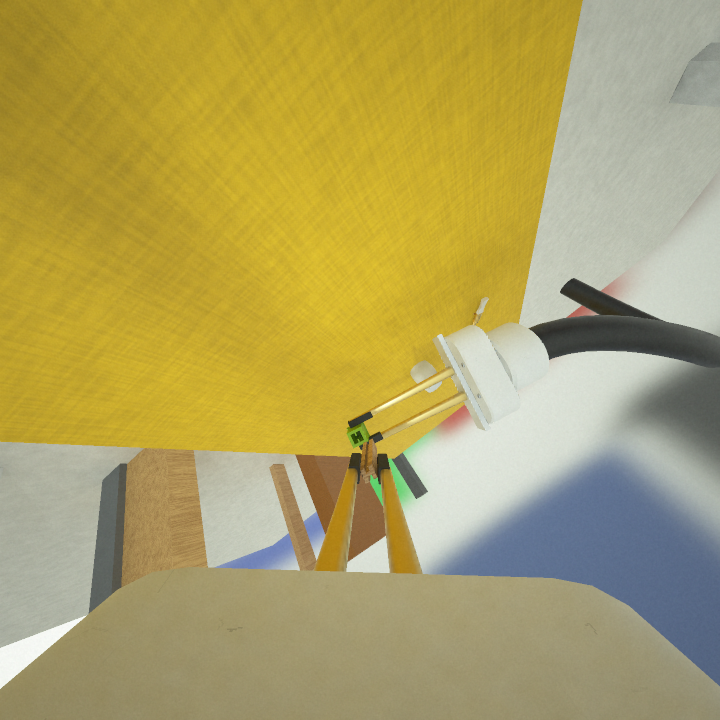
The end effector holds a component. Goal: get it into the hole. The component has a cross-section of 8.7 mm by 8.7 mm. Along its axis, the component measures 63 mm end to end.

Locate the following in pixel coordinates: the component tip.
(370, 445)
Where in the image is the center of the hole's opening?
(357, 437)
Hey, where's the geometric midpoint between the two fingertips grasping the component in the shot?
(369, 460)
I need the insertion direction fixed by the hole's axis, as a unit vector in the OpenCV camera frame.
[0.03, 0.06, 1.00]
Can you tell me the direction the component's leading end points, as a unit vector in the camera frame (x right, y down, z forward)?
[0.03, 0.07, 1.00]
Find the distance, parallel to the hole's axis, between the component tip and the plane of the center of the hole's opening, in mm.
Hard to tell when looking along the axis: probably 7 to 33 mm. A side view would help.
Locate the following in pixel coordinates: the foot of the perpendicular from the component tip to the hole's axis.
(355, 444)
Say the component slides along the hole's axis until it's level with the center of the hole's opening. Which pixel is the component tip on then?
(370, 438)
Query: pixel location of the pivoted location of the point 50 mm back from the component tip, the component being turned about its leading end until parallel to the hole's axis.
(369, 466)
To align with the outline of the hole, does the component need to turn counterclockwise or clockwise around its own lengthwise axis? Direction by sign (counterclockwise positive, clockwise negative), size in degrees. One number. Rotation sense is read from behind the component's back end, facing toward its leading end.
0.0
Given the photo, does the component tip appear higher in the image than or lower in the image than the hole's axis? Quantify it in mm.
lower, 0.7 mm
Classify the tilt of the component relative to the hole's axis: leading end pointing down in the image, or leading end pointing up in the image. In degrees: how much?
down, 0.3 degrees
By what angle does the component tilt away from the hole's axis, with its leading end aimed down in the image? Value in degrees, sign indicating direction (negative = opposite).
0.3
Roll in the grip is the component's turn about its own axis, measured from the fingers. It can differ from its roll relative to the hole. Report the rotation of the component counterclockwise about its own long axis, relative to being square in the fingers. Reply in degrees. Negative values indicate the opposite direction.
26.7
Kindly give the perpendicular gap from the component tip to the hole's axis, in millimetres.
12.5 mm
